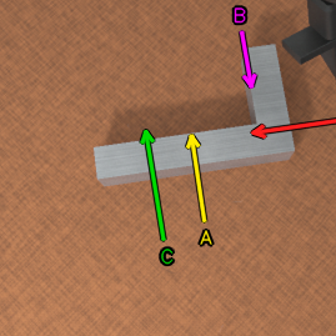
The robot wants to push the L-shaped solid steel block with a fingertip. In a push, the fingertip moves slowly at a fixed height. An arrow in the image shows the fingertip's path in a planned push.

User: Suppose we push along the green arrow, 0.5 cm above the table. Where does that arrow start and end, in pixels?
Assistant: From [163, 239] to [145, 131]

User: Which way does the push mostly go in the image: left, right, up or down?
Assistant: up

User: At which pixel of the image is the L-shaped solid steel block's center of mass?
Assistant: [215, 134]

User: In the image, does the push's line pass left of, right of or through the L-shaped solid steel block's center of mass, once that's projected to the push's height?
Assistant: Left of it

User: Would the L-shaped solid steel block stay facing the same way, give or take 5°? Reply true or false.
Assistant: false
